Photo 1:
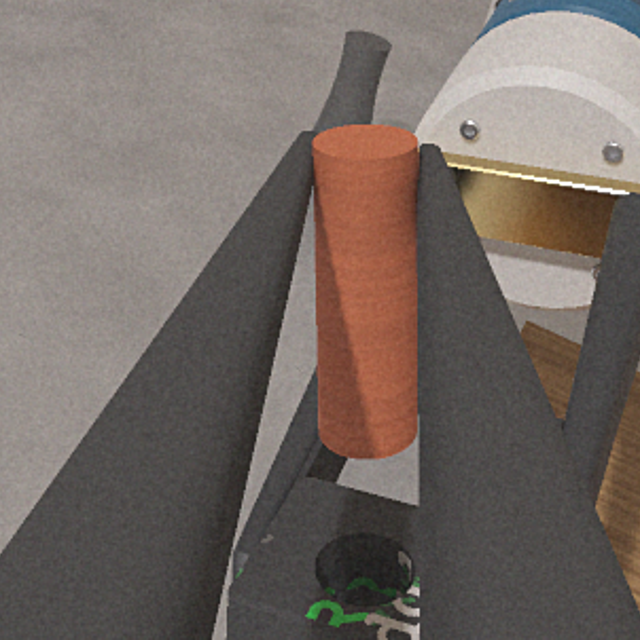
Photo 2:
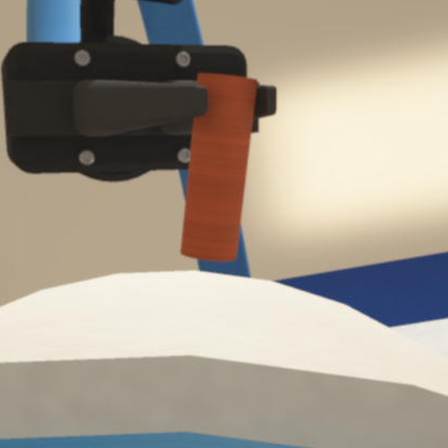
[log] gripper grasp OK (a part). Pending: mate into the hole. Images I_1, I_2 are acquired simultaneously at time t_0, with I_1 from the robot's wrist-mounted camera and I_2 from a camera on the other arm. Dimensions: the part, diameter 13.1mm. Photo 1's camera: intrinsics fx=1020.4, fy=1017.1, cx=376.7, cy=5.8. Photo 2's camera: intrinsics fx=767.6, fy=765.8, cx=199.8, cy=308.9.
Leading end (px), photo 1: (368, 428)
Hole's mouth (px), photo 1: (365, 567)
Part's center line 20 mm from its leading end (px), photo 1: (366, 288)
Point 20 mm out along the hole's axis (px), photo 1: (373, 433)
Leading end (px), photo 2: (208, 255)
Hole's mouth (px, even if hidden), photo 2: (199, 334)
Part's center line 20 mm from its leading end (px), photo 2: (217, 168)
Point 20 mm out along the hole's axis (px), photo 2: (203, 252)
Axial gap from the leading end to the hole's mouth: 19.6 mm
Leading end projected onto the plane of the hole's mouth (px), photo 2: (204, 336)
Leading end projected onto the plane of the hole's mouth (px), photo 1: (359, 558)
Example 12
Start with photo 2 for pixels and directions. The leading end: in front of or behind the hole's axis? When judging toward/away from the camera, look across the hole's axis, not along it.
In front
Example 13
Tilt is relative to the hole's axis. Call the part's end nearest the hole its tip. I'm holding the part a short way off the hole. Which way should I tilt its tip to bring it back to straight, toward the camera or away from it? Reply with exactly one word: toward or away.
away
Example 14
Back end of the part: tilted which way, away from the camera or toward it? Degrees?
Away from the camera, 2°
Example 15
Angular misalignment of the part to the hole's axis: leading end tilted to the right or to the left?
Left
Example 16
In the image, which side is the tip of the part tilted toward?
Left
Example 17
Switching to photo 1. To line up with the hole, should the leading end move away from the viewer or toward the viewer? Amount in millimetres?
1.7 mm toward
